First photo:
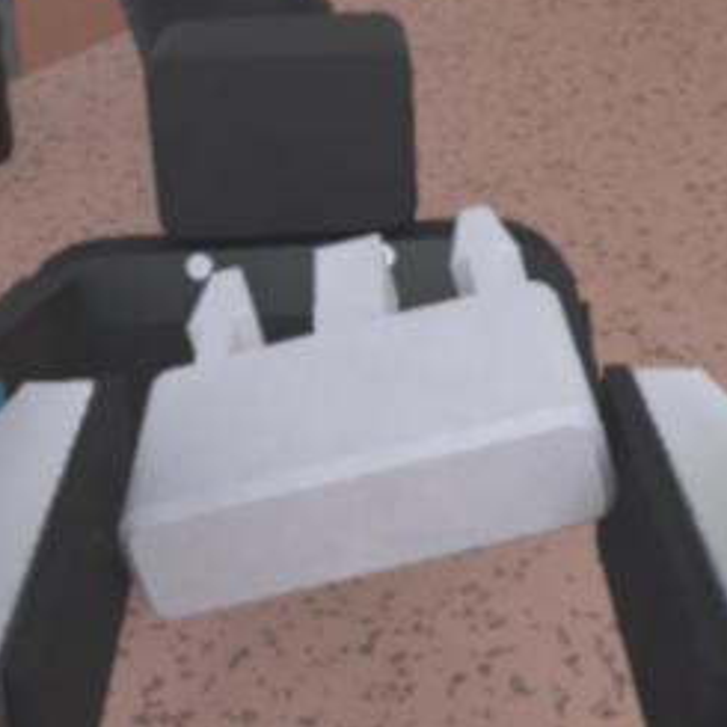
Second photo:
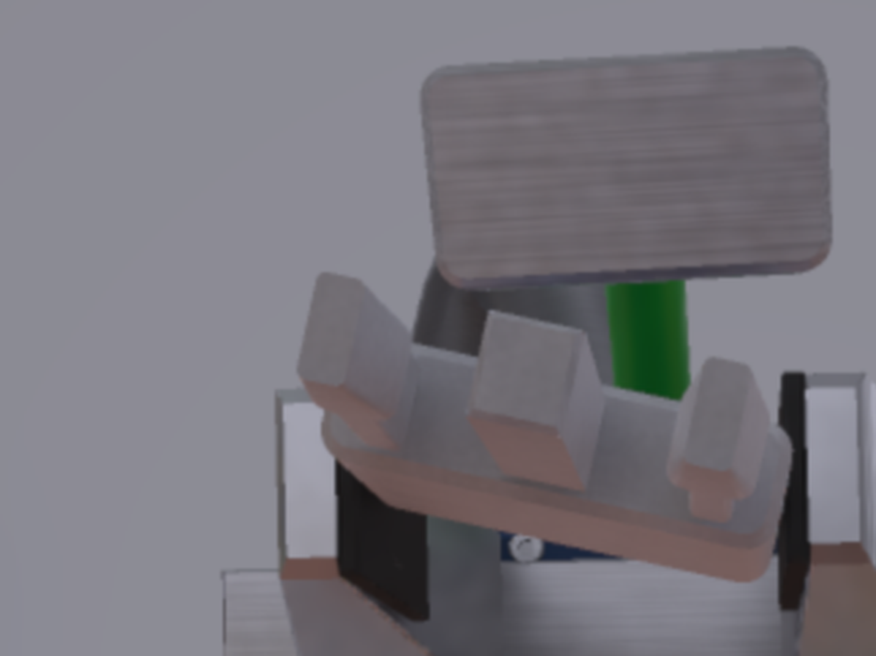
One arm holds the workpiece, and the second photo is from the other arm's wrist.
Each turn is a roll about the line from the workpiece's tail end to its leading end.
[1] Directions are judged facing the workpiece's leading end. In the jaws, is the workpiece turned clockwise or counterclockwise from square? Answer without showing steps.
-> clockwise
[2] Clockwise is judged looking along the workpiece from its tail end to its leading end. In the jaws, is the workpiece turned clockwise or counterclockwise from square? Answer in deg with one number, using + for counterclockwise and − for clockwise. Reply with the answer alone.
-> 14
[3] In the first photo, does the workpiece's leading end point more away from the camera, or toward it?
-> away
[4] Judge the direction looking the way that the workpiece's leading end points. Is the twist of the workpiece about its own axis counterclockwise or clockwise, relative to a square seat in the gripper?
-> counterclockwise
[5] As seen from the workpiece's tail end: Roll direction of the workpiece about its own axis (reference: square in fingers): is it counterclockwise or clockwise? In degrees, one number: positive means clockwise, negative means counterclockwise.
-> -14
